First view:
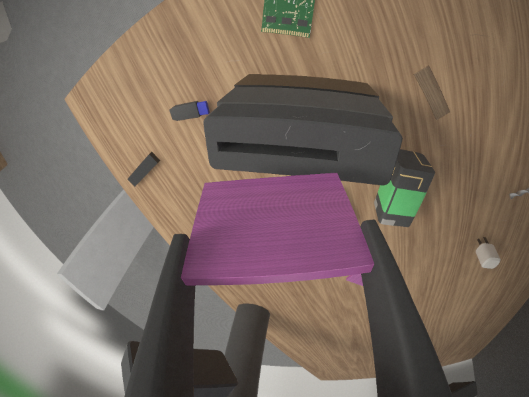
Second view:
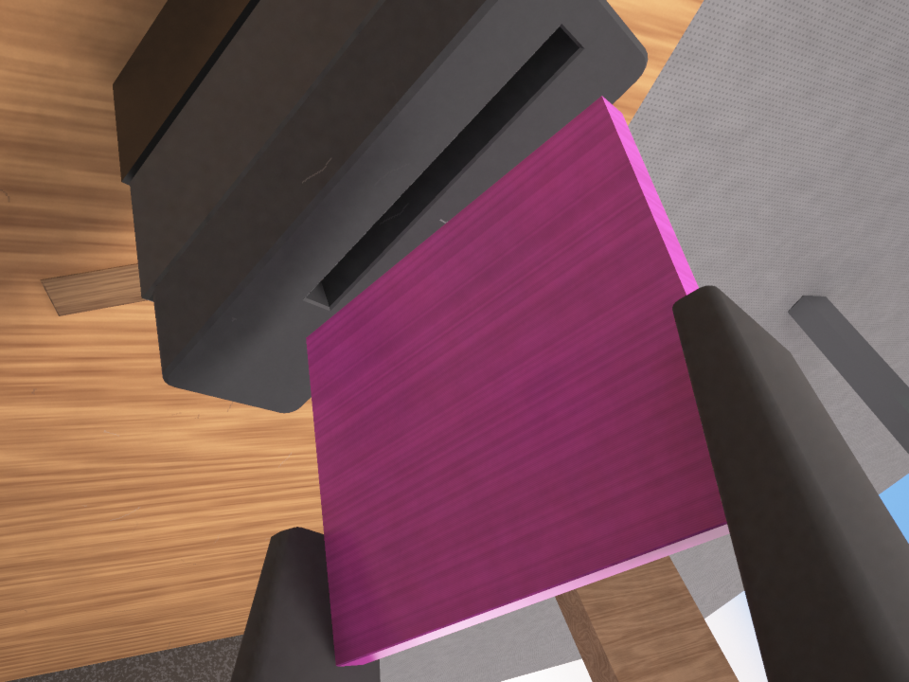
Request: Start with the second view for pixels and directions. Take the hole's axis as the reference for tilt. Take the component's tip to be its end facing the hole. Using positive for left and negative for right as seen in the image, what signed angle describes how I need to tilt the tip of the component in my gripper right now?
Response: 11°
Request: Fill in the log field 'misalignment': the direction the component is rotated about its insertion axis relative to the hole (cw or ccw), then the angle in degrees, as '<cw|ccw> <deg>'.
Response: ccw 4
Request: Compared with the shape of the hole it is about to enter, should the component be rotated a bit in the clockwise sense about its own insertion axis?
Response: Yes
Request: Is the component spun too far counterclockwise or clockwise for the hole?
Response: Counterclockwise
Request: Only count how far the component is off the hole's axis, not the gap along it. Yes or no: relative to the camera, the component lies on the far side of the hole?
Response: No
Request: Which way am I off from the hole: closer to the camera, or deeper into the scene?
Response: Closer to the camera.
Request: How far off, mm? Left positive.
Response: 2.9 mm
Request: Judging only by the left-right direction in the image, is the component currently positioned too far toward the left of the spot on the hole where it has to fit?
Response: Yes
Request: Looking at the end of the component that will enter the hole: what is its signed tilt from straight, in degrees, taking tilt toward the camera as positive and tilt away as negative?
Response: 5°
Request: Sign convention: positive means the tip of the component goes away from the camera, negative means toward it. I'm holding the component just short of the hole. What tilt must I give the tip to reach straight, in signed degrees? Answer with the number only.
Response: 5
